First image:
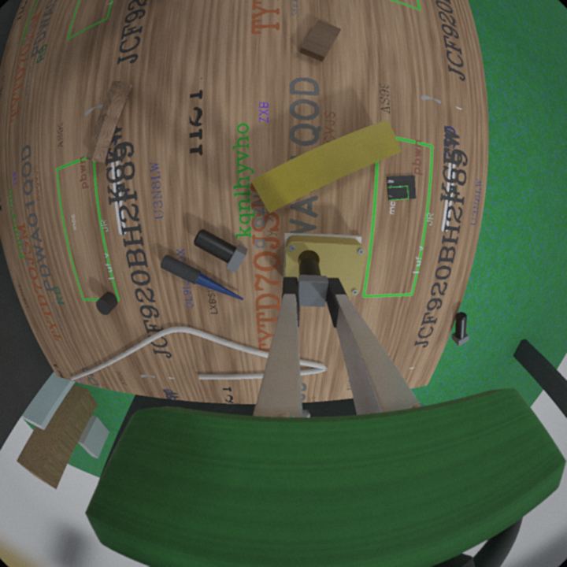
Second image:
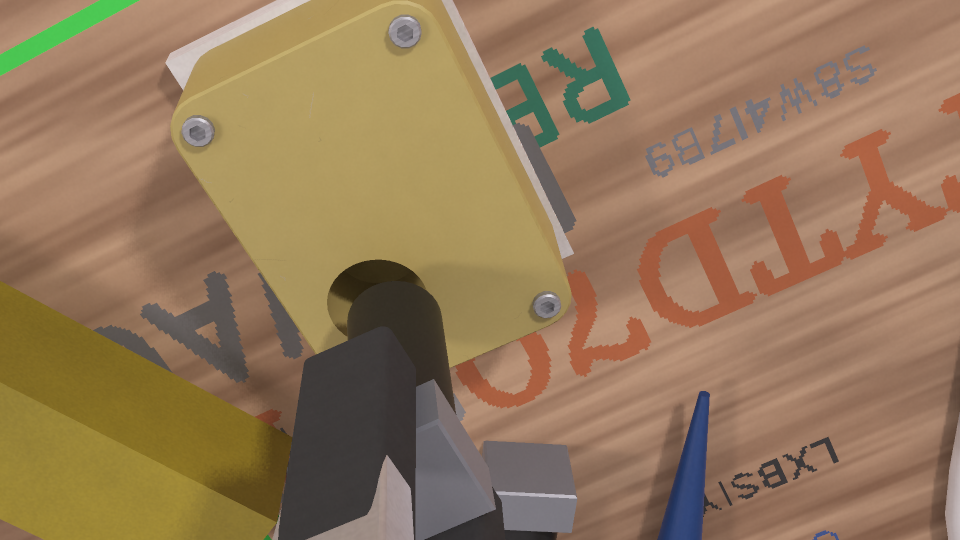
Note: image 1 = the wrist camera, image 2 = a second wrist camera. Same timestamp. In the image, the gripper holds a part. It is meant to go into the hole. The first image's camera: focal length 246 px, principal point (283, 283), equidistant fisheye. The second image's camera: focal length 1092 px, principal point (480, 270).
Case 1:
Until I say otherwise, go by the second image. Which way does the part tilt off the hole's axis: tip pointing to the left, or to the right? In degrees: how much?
left, 1.8°

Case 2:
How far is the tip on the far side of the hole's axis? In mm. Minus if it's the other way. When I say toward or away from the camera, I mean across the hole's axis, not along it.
-1.5

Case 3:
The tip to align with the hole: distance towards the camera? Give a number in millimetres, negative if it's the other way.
-1.5
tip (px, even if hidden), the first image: (308, 266)
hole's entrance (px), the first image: (308, 260)
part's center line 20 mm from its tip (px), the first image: (310, 276)
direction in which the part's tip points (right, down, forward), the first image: [0.04, -0.45, 0.89]
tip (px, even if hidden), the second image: (394, 315)
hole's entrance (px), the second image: (378, 303)
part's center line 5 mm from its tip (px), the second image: (395, 330)
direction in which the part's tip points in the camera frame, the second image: [-0.11, -0.50, 0.86]
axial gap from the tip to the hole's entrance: 6.7 mm
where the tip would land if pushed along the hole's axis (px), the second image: (394, 296)
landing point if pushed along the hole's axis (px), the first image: (308, 264)

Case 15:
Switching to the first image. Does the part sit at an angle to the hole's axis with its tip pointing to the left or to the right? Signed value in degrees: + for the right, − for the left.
1.0

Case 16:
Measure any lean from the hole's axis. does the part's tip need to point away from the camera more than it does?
yes

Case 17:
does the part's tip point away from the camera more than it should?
no
